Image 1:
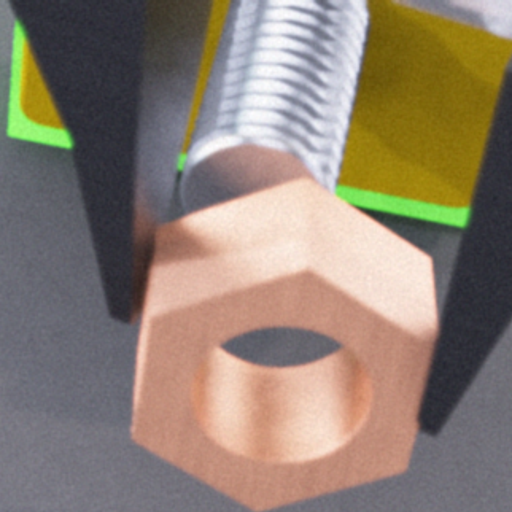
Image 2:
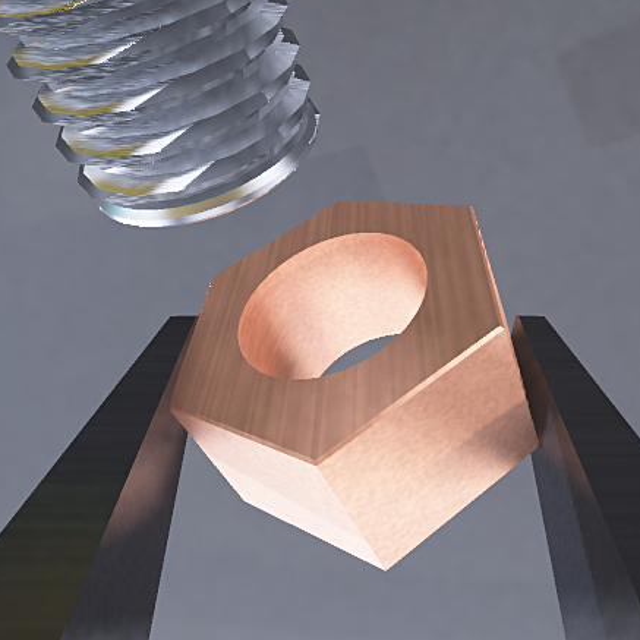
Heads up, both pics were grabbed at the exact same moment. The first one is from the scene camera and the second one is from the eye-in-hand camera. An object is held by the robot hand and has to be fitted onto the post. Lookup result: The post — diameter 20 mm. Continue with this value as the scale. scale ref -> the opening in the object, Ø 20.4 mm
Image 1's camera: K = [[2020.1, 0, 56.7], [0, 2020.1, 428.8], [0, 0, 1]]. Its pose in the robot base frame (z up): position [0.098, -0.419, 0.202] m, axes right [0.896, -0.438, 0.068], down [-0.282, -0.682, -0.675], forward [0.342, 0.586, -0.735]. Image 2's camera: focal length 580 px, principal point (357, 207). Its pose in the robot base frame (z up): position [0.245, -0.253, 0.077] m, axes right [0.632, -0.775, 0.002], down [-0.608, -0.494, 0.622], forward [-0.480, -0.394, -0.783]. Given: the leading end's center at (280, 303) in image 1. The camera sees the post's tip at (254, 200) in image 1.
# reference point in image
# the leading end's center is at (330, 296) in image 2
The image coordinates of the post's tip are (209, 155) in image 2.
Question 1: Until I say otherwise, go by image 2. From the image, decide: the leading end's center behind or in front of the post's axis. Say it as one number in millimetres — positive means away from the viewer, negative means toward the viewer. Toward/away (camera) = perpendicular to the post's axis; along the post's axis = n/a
-2.6

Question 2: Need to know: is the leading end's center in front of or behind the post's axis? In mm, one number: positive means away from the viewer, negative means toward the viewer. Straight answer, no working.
-2.6

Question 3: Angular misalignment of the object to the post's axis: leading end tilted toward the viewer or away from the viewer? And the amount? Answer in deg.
away, 8°

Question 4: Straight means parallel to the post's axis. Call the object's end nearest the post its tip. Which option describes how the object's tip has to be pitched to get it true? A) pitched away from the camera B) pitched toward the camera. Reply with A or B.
B

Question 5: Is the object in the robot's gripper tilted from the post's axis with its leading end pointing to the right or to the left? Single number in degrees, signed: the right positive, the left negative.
-6

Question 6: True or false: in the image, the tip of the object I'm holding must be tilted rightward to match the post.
True

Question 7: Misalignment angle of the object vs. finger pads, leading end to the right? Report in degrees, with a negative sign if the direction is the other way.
-20

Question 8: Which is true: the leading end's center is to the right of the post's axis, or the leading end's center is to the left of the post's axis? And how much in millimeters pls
right, 5.5 mm

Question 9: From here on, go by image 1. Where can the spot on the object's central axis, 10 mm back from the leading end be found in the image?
(281, 356)

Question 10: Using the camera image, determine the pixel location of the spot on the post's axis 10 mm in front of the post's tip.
(241, 251)

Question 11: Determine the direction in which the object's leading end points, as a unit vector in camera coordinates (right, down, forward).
[0.08, -0.67, 0.74]

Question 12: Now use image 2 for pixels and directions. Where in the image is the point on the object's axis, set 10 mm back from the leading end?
(362, 361)

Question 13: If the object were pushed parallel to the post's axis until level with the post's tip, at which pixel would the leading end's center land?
(278, 146)

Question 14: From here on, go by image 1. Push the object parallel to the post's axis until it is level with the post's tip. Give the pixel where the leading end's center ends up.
(302, 206)

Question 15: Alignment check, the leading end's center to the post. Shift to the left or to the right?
left

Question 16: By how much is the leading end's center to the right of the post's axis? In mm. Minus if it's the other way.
6.1

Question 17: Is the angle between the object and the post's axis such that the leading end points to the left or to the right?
left

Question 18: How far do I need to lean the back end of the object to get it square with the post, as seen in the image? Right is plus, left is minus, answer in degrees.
-8°
